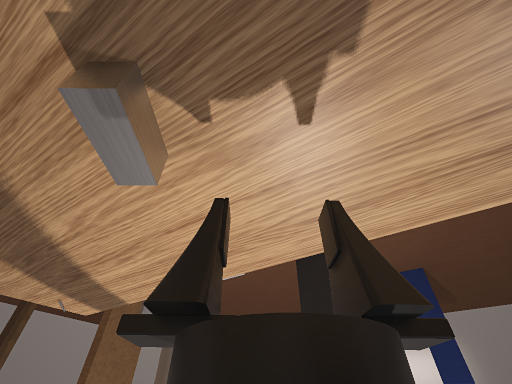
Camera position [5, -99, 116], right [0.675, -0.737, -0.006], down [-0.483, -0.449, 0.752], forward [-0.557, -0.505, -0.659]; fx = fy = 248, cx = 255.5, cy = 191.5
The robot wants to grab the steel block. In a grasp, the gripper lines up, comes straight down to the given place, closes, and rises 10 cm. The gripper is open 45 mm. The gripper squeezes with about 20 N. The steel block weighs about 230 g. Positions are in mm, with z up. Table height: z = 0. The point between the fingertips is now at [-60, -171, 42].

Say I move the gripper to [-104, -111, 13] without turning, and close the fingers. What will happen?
It's held firmly, and lifts cleanly.

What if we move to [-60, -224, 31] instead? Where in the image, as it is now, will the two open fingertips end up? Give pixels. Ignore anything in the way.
[298, 230] and [369, 231]

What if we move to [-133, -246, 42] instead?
[247, 287] and [303, 287]

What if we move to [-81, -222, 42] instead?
[272, 256] and [341, 257]
